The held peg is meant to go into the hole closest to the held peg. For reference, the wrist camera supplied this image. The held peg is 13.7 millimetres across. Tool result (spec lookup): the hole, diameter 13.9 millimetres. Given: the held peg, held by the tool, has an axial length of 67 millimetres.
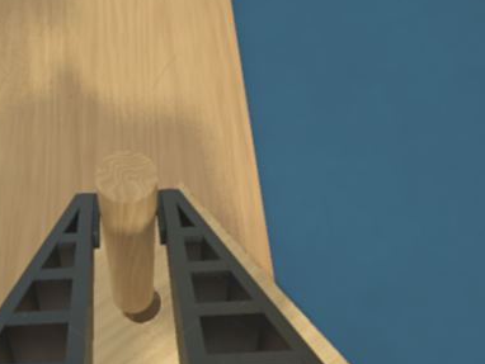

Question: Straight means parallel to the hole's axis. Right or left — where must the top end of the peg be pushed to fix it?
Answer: It must be pushed to the left.

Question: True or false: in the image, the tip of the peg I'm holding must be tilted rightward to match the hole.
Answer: True

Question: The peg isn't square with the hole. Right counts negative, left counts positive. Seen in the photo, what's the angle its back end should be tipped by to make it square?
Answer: 15°

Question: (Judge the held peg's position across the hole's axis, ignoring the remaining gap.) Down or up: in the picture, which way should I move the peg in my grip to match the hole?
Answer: up

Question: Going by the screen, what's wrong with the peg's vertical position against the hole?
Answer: It's low

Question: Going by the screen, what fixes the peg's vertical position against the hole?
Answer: Bring it higher
